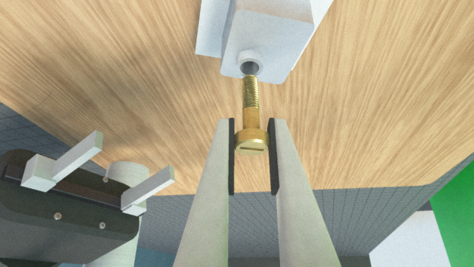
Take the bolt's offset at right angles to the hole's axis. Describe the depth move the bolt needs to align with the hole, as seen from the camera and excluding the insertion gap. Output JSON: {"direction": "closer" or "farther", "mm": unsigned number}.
{"direction": "closer", "mm": 6.1}
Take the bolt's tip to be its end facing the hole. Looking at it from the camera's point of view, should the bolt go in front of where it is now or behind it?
front
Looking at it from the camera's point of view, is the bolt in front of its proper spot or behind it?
behind
